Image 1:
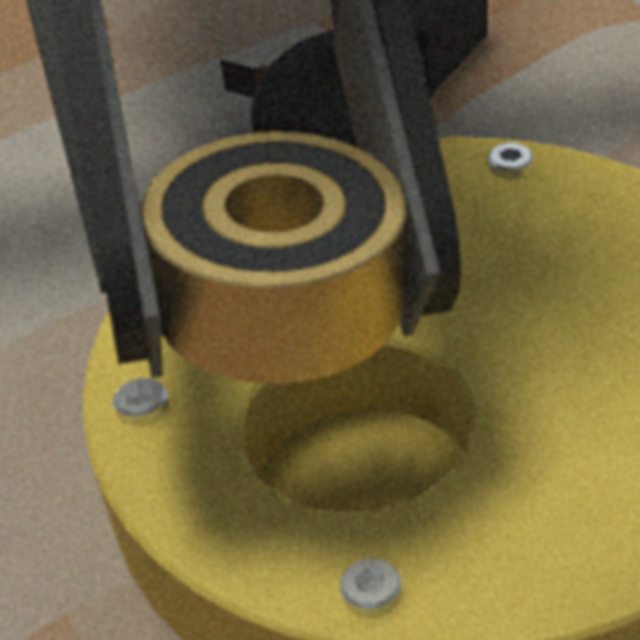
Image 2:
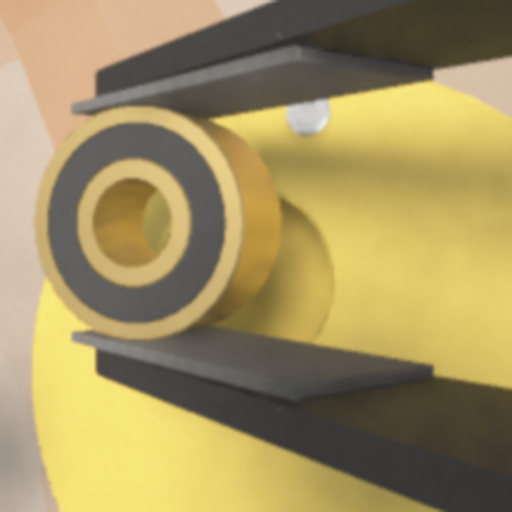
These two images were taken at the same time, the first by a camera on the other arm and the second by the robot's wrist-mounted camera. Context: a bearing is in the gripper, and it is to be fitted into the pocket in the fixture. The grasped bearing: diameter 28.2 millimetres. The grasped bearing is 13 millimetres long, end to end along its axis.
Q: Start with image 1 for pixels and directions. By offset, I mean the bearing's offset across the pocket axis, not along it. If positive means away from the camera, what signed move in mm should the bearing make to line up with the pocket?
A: +0.9 mm
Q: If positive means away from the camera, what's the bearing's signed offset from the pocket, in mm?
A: -0.9 mm
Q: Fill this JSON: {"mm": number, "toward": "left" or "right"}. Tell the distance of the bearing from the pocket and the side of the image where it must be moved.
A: {"mm": 7.1, "toward": "right"}
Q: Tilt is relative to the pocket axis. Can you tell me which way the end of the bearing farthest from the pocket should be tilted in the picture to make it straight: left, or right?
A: Left
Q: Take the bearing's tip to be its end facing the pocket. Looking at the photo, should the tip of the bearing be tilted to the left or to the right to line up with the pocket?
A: To the right.
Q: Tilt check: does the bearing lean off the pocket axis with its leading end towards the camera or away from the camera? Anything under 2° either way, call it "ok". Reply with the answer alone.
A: ok
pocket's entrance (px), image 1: (356, 419)
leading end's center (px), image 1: (280, 298)
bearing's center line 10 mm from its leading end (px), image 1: (276, 228)
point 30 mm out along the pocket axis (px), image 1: (335, 234)
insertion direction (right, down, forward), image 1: [0.02, 0.72, 0.70]
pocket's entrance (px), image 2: (237, 279)
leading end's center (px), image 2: (178, 222)
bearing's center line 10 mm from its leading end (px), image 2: (144, 222)
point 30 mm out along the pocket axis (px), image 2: (150, 275)
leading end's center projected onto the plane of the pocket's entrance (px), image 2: (239, 234)
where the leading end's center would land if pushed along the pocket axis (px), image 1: (301, 432)
